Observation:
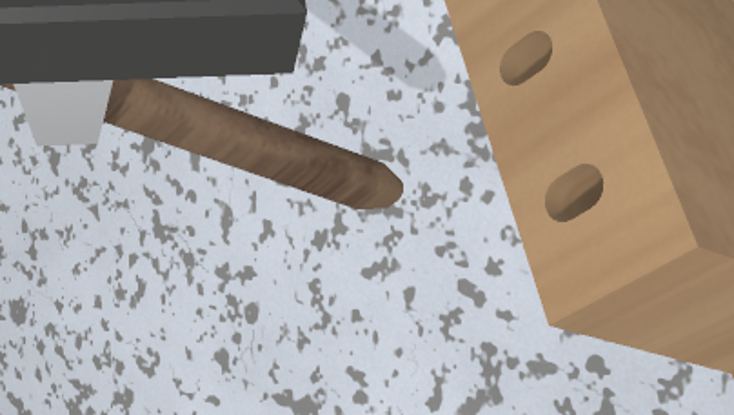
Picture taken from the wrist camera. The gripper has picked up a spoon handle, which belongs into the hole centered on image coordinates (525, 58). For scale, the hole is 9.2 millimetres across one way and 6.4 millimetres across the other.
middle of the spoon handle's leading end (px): (392,194)
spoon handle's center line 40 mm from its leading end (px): (140,104)
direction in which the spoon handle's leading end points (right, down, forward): [0.88, 0.31, 0.37]
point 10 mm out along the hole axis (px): (477,38)
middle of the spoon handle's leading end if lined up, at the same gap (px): (466,33)
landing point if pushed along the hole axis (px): (452,213)
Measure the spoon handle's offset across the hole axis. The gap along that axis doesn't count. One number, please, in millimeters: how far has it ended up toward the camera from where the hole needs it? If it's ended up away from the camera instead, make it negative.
-2 mm
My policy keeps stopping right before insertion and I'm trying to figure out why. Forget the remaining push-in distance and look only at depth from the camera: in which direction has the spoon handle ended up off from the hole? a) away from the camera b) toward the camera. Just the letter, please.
a
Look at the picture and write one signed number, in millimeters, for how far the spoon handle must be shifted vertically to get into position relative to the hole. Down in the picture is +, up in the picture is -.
-24 mm
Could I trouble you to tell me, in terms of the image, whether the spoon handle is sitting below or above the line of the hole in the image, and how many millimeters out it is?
Below, 24 mm
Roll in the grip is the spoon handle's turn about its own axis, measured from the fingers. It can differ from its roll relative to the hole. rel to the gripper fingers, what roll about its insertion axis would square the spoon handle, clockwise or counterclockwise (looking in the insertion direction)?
clockwise
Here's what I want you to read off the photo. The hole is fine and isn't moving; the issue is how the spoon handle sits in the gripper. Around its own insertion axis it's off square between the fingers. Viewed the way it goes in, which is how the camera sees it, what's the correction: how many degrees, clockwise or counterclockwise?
4 degrees clockwise
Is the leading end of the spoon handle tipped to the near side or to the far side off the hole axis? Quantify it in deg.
near side, 9°
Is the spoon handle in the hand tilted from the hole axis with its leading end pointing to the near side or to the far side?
near side
